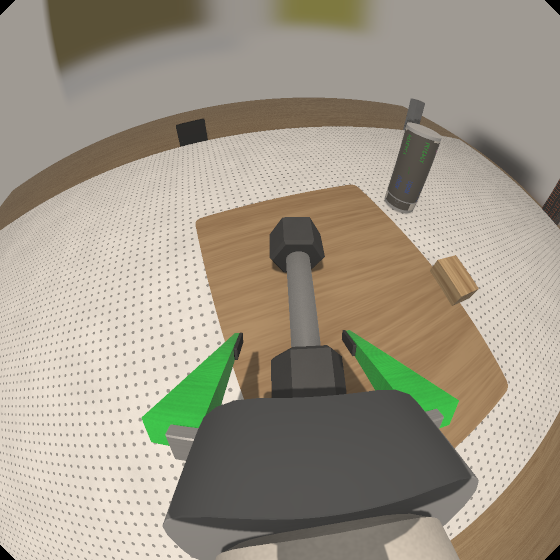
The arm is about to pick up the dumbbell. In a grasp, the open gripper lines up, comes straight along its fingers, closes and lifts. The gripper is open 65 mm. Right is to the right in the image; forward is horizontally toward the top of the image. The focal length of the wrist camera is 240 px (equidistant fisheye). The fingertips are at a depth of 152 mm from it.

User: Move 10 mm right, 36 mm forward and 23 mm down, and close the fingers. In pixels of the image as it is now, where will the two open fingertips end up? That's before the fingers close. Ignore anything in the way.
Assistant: [262, 306] and [341, 304]

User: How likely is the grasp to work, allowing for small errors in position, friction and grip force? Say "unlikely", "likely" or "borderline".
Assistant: unlikely

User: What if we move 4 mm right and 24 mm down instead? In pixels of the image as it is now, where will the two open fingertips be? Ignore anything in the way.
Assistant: [252, 349] and [339, 347]

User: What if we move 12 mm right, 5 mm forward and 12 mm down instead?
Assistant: [263, 337] and [353, 333]

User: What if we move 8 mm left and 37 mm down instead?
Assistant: [239, 354] and [321, 353]

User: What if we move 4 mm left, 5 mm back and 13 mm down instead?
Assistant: [240, 350] and [333, 348]

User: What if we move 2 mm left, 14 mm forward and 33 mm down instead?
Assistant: [247, 336] and [328, 335]

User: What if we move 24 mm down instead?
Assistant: [247, 349] and [334, 346]
